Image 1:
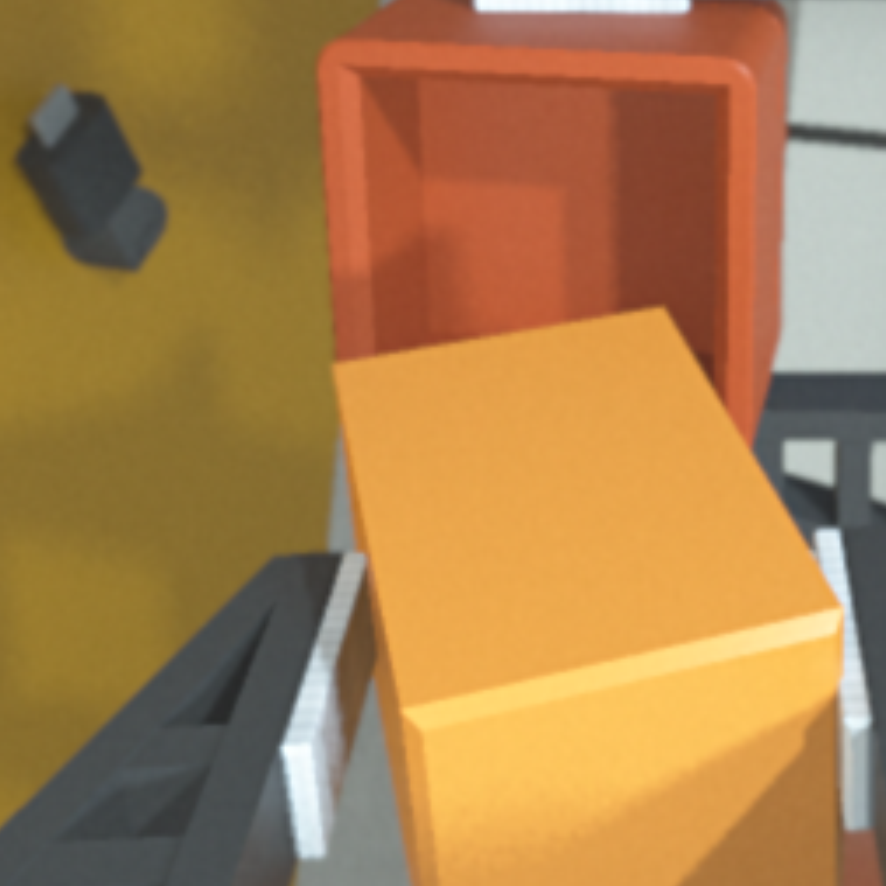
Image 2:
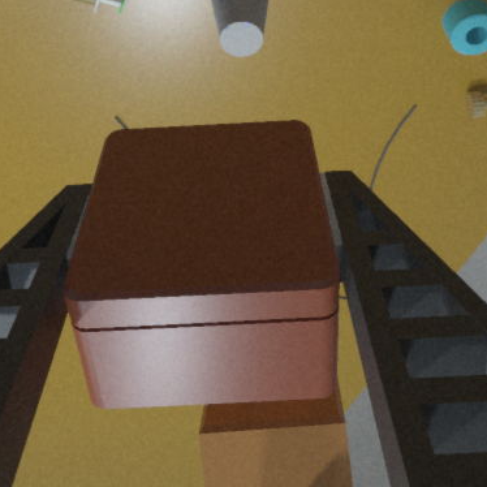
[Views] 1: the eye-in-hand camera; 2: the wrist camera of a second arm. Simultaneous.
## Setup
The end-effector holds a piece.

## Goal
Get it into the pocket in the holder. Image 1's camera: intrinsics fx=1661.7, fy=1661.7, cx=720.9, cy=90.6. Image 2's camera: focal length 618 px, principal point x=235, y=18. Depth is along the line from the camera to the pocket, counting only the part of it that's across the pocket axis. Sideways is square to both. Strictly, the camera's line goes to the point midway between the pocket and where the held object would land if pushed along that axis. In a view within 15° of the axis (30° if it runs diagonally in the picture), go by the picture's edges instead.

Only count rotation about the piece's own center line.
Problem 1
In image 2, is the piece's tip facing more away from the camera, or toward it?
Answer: toward
